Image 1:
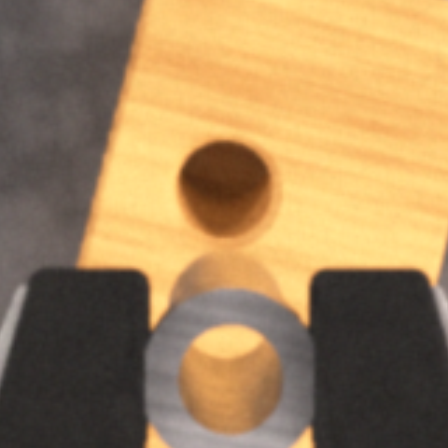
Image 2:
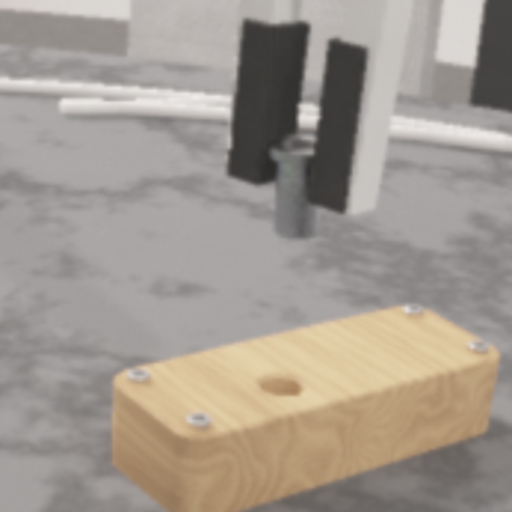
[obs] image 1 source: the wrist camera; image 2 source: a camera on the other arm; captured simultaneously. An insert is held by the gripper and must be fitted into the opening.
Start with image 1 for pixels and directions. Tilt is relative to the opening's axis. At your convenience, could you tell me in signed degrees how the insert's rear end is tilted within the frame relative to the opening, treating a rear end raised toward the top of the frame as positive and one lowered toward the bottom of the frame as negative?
+4°
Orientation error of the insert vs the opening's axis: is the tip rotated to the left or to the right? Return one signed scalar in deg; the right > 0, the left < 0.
-1
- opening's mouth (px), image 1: [224, 191]
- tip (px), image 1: [225, 310]
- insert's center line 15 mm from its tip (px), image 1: [229, 365]
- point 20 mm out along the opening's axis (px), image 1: [225, 253]
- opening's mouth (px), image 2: [282, 384]
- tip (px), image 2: [296, 231]
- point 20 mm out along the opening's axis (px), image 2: [290, 298]
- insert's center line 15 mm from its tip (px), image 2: [299, 161]
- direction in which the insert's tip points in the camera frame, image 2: [-0.05, 0.81, 0.59]
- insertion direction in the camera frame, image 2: [-0.10, 0.83, 0.55]
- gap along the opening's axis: 35.0 mm
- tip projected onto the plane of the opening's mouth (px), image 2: [282, 384]
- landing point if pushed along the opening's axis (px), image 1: [223, 191]
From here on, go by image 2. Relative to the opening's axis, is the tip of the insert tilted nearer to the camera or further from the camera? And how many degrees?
further, 3°
